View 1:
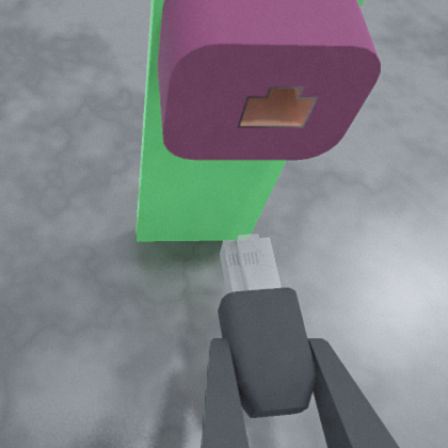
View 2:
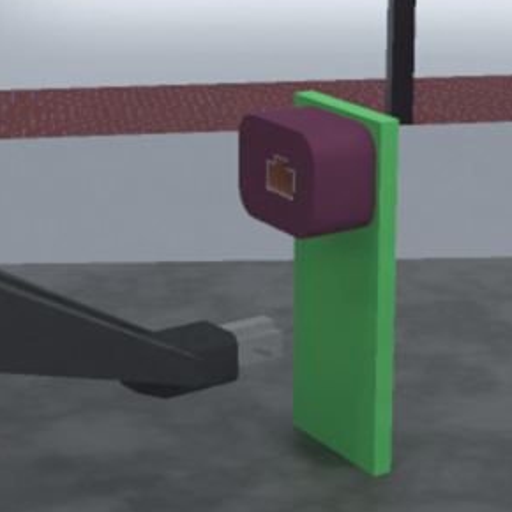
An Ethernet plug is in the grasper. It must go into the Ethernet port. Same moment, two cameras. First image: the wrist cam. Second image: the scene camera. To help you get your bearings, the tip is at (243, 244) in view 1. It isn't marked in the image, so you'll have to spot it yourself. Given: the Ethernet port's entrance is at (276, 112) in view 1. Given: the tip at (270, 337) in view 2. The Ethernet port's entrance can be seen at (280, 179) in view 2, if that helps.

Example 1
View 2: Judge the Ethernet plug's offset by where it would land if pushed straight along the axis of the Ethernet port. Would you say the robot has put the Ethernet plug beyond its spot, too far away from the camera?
Yes
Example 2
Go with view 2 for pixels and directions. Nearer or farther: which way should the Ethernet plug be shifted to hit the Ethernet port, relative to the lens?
Nearer
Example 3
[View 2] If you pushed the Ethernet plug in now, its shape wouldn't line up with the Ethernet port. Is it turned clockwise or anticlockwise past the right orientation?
It's turned anticlockwise past it.
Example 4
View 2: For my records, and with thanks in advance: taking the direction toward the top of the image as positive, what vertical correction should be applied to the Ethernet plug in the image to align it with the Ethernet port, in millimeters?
+38.8 mm
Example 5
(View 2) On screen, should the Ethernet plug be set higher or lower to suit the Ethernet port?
higher
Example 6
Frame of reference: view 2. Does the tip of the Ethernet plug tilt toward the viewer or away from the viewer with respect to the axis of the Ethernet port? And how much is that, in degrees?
2.4° away
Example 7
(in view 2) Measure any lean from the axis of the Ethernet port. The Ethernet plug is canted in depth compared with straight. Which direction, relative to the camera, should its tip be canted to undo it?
Toward the camera
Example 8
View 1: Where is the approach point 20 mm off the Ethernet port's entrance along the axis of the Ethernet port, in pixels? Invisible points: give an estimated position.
(296, 204)
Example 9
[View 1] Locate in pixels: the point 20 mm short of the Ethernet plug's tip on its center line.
(259, 319)
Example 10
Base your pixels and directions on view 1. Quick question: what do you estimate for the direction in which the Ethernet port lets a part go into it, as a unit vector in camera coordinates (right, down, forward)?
[-0.05, -0.89, 0.45]
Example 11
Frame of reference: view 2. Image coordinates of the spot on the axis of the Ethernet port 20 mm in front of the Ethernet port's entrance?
(211, 191)
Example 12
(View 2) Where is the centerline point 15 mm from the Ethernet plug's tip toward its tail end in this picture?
(220, 350)
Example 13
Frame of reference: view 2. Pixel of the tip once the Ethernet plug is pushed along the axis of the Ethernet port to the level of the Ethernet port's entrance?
(285, 334)
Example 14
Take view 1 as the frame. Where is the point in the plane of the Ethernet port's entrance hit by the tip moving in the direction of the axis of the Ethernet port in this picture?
(241, 228)
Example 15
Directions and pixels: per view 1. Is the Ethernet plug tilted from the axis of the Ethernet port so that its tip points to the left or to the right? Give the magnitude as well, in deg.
2.4° left
